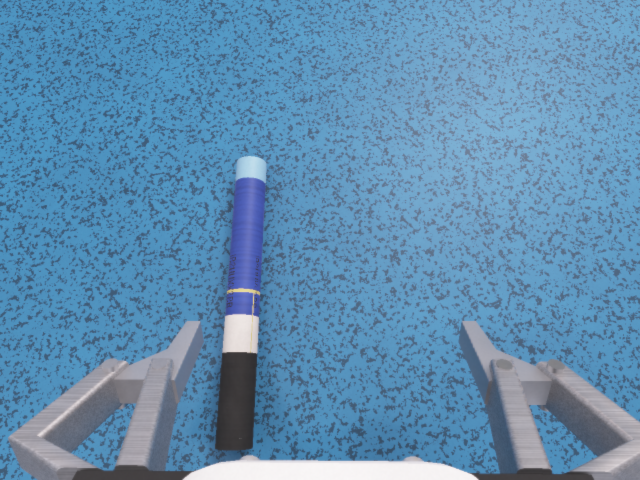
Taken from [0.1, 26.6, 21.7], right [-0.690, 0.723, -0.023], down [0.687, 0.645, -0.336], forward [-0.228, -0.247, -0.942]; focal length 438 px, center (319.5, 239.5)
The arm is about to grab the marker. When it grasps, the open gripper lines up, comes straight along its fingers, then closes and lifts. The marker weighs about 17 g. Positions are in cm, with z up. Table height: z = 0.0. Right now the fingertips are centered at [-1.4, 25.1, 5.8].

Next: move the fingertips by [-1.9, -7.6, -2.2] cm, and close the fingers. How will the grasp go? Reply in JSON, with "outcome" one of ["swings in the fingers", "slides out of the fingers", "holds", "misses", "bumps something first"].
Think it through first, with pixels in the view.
Open fingertips: [138, 192] and [338, 190]
Their height above the table: 3.7 cm
Way in: clear.
Between the pads: nothing. They close 2.5 cm to the side of it.
Answer: {"outcome": "misses"}

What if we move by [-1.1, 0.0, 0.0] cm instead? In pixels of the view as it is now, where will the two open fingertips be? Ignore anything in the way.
[224, 310] and [478, 310]

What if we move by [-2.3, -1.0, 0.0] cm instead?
[231, 268] and [476, 267]

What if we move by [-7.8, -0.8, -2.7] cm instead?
[333, 204] and [534, 203]

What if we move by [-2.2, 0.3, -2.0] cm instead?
[260, 304] and [485, 304]
